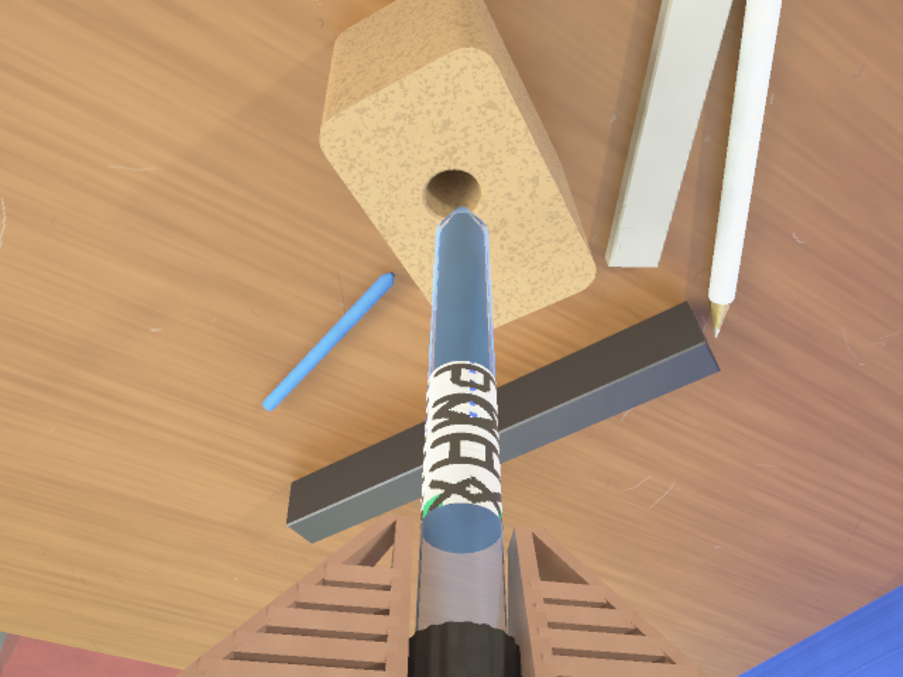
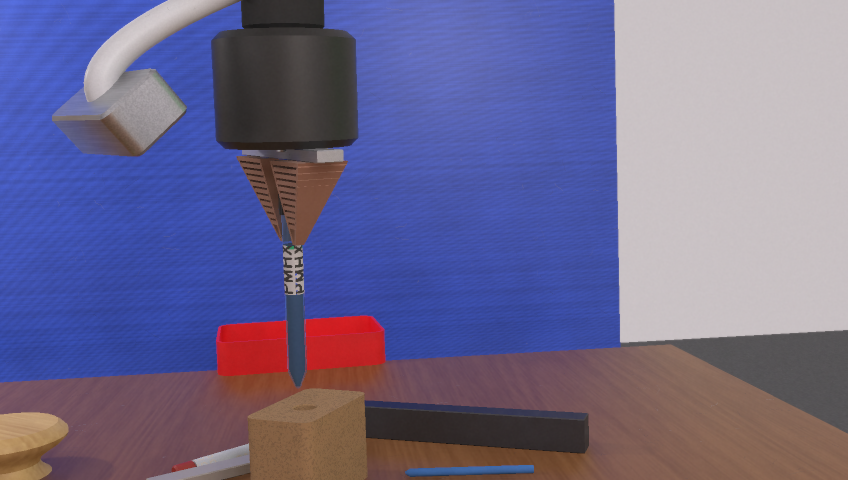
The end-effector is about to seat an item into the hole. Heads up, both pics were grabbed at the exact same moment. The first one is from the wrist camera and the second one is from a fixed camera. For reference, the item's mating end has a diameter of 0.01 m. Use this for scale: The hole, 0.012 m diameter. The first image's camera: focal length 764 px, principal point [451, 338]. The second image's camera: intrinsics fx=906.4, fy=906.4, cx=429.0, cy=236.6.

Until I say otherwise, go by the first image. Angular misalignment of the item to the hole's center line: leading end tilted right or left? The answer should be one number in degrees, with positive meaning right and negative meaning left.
4
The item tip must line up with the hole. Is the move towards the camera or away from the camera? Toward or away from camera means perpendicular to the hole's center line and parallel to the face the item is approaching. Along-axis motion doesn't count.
away
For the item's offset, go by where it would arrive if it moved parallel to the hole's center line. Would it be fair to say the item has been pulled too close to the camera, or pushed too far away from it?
pulled
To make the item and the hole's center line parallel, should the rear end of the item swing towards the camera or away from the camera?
away
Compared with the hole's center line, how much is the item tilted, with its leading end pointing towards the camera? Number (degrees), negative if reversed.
-2
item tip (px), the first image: [462, 211]
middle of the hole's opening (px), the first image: [453, 196]
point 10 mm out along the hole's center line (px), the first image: [456, 222]
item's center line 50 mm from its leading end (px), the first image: [461, 382]
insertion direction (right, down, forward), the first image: [-0.05, -0.66, 0.75]
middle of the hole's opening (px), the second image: [304, 407]
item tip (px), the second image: [298, 387]
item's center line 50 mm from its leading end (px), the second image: [294, 294]
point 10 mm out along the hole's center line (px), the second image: [304, 388]
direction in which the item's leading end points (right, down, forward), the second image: [0.02, 0.99, 0.15]
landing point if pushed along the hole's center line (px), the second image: [299, 407]
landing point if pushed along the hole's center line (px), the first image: [458, 184]
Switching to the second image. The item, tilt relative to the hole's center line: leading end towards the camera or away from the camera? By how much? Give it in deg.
away, 4°
